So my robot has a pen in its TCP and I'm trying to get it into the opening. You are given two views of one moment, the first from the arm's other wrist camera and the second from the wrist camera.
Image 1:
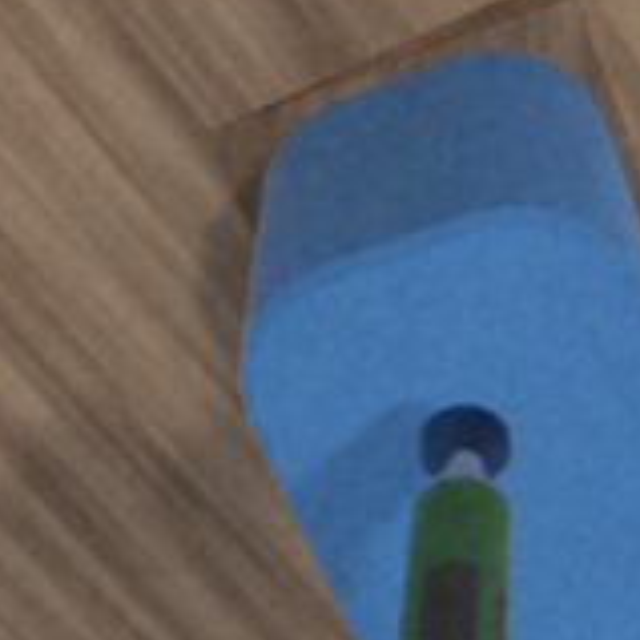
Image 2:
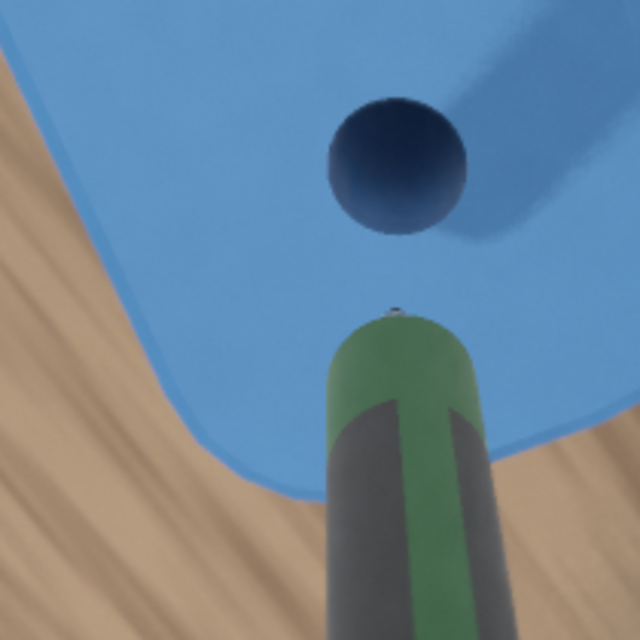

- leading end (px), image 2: x=395, y=313
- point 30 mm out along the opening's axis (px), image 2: x=376, y=315
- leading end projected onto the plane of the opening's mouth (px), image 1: x=463, y=388
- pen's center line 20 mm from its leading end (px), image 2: x=405, y=431
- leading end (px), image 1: x=466, y=445
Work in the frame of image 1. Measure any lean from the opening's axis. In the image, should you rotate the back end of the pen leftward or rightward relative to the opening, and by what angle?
Rightward, 4°
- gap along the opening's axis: 11.0 mm
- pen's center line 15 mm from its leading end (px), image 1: x=460, y=532
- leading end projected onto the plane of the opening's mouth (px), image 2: x=402, y=260
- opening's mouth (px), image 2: x=397, y=167
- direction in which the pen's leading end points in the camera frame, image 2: [-0.06, -0.42, 0.91]
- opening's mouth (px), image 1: x=464, y=446
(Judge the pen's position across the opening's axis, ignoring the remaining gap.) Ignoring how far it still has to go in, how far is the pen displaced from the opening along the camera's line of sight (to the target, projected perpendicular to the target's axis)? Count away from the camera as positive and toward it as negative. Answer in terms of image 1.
-6.2 mm
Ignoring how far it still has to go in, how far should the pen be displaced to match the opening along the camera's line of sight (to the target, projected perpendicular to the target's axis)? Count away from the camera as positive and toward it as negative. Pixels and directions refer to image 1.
+6.2 mm
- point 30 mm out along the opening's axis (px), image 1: x=474, y=621
